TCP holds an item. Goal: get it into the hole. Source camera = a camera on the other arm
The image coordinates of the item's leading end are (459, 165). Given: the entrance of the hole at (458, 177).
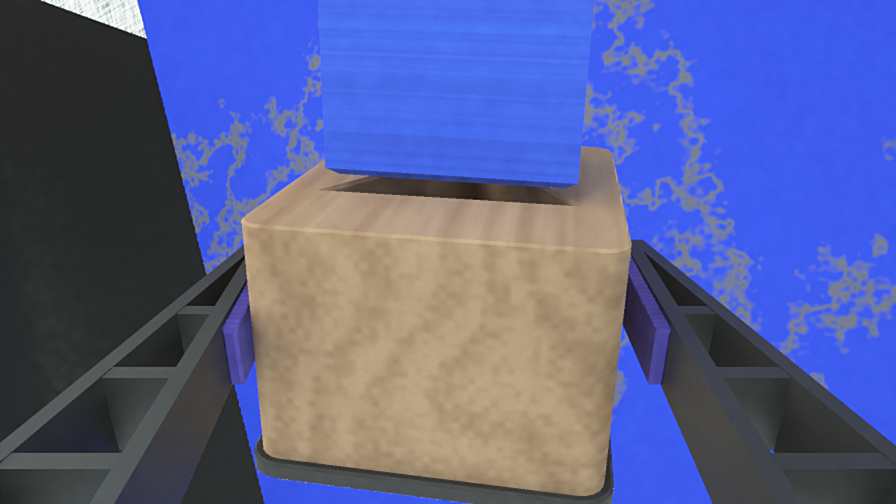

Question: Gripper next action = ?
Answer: It's lined up and straight, so slide it straight in.

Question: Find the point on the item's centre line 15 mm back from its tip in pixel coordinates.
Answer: (461, 77)

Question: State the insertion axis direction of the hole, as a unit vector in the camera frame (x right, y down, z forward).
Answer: [-0.01, 0.93, 0.36]

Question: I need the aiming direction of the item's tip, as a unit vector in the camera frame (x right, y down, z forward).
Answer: [-0.02, 0.93, 0.36]

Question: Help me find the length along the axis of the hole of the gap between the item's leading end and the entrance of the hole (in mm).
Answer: 2.3

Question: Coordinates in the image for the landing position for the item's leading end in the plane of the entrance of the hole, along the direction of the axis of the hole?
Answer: (458, 177)

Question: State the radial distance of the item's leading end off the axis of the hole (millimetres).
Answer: 0.1
